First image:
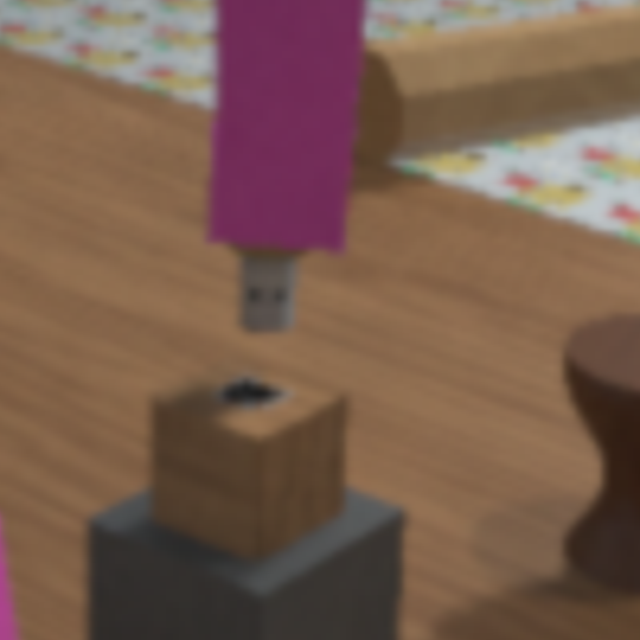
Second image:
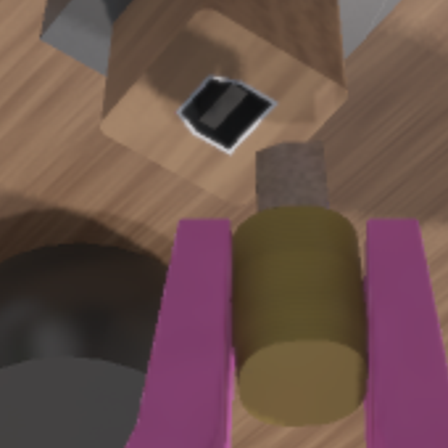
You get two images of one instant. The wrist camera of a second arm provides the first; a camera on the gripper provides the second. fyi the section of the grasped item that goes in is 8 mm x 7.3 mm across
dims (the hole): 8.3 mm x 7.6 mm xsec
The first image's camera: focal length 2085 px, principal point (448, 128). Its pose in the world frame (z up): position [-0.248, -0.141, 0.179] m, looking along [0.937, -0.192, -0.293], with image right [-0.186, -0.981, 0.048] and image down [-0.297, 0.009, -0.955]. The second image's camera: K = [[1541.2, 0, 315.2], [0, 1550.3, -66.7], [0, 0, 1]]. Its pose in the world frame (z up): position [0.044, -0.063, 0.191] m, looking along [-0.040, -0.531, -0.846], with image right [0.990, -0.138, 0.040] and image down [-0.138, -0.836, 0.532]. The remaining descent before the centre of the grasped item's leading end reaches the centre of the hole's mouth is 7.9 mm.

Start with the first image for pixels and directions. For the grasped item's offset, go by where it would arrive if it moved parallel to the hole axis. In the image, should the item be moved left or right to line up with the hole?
Left
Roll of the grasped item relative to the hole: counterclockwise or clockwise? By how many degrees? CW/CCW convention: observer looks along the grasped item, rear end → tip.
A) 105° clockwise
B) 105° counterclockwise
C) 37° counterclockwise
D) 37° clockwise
C
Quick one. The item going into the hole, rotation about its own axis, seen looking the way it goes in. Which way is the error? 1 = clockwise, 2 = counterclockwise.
2
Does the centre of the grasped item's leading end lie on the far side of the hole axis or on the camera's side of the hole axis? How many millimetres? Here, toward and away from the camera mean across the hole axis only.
far side, 7.1 mm
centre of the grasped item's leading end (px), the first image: (266, 323)
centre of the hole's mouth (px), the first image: (250, 394)
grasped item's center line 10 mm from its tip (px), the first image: (268, 258)
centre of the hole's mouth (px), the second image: (223, 111)
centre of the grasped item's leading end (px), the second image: (288, 168)
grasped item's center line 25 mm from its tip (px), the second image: (300, 345)
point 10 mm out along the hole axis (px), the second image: (222, 170)
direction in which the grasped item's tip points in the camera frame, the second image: [-0.06, -0.54, 0.84]
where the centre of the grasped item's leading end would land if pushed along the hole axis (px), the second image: (287, 122)
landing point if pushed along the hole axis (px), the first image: (265, 373)
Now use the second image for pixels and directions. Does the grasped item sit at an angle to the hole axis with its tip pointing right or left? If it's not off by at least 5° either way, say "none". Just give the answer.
none
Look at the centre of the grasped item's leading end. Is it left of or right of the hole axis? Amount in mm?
right, 7.1 mm
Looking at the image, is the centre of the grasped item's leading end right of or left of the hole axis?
right
